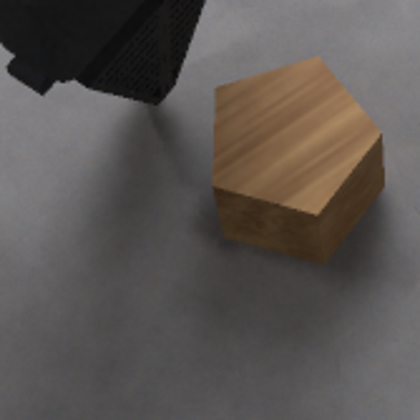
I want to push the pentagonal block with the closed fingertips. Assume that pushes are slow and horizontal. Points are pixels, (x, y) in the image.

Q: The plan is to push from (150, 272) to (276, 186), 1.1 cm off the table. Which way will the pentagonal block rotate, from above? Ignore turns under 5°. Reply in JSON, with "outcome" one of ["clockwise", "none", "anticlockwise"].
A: {"outcome": "none"}
